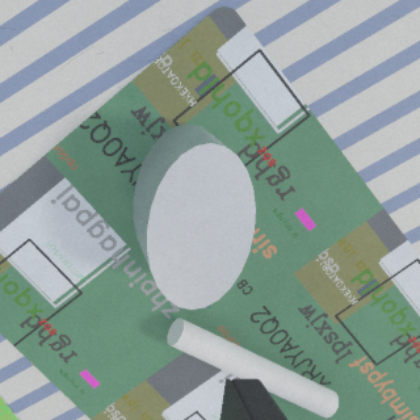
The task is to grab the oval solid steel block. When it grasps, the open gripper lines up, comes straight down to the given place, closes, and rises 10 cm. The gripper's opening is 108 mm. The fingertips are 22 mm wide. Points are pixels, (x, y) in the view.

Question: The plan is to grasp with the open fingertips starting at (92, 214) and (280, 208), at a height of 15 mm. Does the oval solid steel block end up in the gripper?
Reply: Yes.
